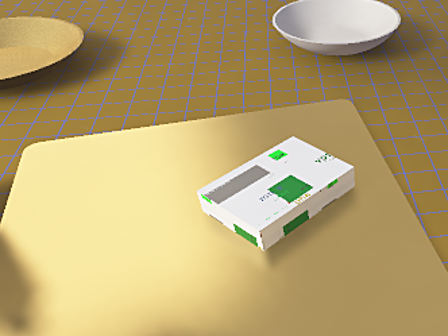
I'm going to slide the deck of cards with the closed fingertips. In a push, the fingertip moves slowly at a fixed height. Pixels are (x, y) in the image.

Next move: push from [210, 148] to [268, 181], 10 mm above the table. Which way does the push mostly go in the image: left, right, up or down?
right

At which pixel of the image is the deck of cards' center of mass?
[279, 188]

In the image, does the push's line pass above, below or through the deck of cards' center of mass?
Through it

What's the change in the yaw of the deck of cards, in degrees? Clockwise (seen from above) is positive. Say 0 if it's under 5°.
0
